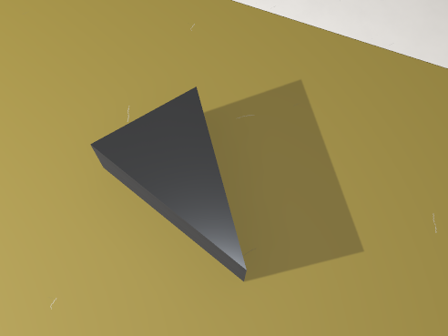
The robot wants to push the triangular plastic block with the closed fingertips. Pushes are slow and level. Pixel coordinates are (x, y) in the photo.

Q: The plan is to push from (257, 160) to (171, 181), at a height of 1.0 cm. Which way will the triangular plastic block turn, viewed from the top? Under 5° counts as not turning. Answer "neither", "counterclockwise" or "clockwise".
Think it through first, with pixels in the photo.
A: In the photo, it goes mostly left.
The center of mass is at (178, 173). Projected to the push's height, it's at (179, 178).
The push's line passes through the center of mass.
Pushing left, through the center of mass, slides it with almost no turn.
Answer: neither
